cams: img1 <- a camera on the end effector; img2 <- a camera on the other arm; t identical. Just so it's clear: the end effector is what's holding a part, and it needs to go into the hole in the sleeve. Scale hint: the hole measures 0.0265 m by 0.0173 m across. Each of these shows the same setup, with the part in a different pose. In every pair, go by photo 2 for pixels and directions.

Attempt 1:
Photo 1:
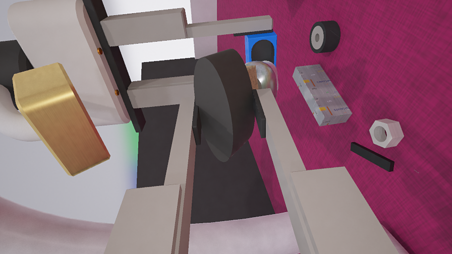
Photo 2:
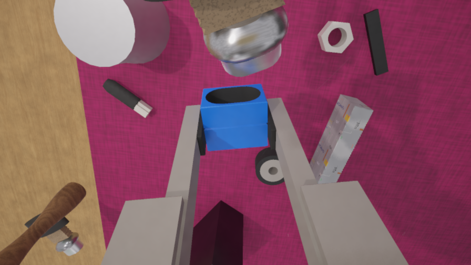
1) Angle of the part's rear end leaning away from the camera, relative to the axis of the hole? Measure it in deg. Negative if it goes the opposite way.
-34
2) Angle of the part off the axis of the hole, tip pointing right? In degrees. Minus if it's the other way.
9
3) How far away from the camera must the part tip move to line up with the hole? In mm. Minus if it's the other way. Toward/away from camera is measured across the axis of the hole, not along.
-0.5
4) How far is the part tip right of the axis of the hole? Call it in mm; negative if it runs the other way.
9.6
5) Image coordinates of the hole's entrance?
[232, 94]
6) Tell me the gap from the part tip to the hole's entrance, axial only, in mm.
16.8 mm

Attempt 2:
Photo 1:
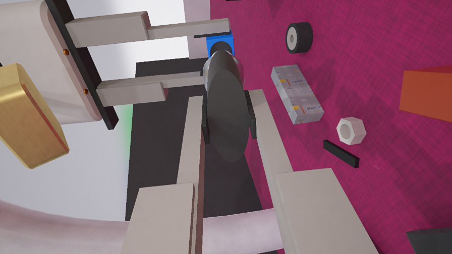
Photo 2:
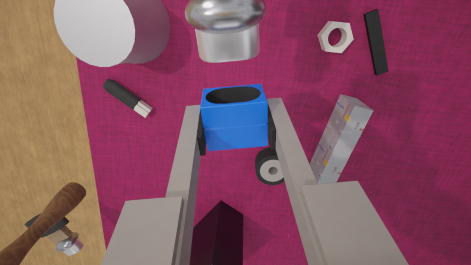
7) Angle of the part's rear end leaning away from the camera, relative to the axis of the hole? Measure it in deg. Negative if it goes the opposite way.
0
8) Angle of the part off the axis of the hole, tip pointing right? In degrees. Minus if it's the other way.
0
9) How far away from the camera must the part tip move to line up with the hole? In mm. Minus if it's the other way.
0.0
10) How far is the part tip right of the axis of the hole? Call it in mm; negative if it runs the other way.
0.0
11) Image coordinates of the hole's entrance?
[232, 94]
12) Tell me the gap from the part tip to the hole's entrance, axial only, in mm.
18.7 mm

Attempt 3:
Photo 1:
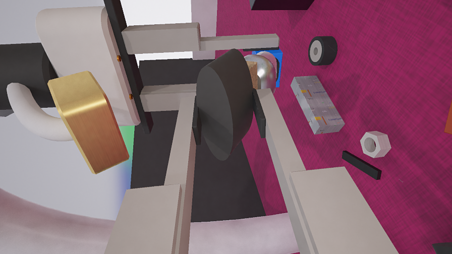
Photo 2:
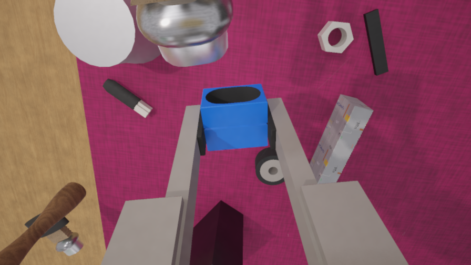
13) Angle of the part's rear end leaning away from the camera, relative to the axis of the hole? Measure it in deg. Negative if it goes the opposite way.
-32
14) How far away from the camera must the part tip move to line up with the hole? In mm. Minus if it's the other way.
7.1
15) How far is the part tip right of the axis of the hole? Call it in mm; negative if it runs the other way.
-13.6
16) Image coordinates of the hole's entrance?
[232, 94]
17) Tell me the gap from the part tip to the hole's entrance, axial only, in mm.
24.9 mm

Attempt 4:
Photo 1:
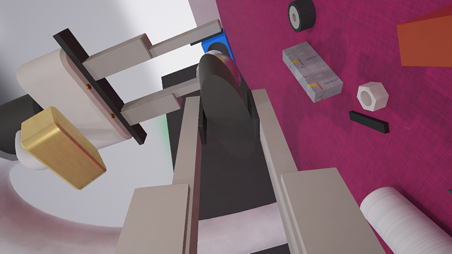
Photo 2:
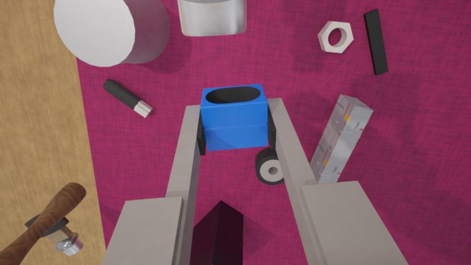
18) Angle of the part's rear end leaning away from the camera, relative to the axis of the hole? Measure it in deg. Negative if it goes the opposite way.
4
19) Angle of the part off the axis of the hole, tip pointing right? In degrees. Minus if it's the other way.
-2
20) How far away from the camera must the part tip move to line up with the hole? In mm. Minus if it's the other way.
2.0
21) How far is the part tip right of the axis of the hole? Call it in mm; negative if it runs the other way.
-5.2
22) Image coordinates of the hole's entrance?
[232, 94]
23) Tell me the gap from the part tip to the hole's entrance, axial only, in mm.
29.1 mm

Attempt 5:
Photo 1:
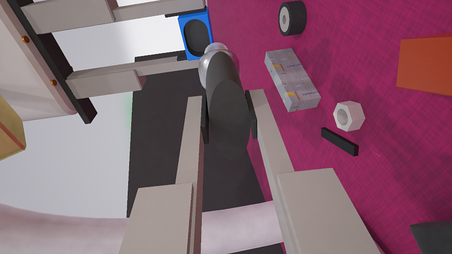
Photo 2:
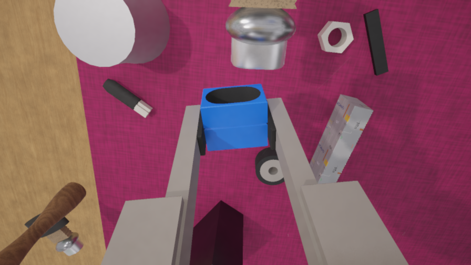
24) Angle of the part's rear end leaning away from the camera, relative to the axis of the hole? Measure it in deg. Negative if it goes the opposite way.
4
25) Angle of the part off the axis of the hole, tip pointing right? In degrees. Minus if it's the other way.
-6
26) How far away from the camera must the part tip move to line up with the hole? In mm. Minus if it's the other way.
-12.6
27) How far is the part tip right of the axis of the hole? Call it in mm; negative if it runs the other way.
12.6
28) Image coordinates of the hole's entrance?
[232, 94]
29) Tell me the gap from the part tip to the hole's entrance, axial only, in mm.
9.4 mm
